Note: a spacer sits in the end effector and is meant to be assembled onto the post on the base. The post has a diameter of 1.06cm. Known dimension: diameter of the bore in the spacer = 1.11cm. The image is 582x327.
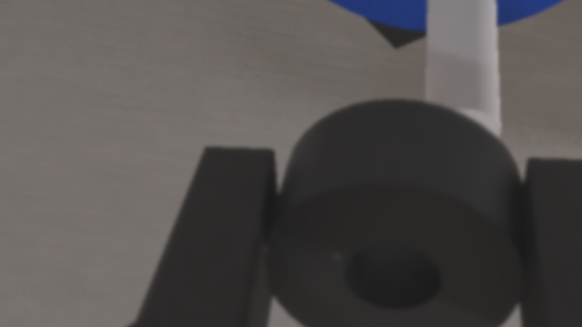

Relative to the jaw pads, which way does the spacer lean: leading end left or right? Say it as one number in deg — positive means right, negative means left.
4
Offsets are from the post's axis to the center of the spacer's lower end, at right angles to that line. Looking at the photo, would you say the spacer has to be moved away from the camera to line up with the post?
Yes
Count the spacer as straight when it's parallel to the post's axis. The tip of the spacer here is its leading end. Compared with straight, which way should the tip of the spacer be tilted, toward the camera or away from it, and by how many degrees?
Toward the camera, 14°
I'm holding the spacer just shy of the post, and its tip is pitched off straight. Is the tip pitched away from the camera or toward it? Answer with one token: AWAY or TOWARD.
AWAY
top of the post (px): (462, 131)
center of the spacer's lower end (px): (404, 191)
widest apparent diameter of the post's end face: 75 px
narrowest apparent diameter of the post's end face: 44 px
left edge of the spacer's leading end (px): (286, 185)
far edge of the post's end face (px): (461, 153)
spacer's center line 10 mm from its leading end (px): (396, 250)
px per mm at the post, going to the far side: 4.2
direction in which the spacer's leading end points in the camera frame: [0.07, -0.66, 0.75]
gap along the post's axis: 14.8 mm
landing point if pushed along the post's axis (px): (407, 96)
